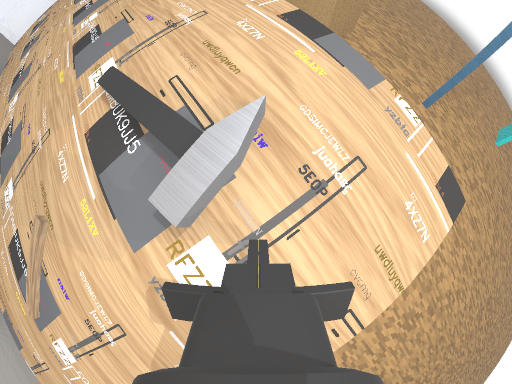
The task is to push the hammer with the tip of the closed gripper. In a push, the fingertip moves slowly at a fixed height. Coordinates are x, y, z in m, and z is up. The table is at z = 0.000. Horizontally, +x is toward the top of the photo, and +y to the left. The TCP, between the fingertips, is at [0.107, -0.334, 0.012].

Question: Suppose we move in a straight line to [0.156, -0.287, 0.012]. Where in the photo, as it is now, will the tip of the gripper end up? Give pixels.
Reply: [194, 177]

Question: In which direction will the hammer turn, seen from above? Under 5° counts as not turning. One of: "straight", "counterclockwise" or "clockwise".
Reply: clockwise
